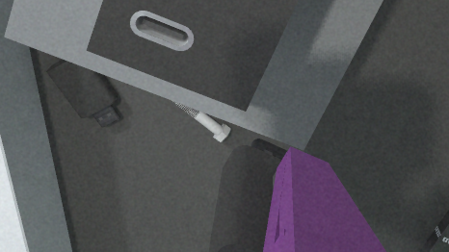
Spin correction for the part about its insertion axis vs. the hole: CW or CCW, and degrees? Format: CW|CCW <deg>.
CCW 3
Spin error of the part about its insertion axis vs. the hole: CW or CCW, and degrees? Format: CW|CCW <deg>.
CW 3
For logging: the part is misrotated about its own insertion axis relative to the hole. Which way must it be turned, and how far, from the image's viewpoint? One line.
counterclockwise 3 degrees
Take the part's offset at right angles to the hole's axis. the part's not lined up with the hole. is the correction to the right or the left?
to the left
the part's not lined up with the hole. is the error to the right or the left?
to the right
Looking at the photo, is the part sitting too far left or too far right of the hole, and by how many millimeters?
Too far right, 20.5 mm
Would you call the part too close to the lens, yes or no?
No
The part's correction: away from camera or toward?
Toward the camera.
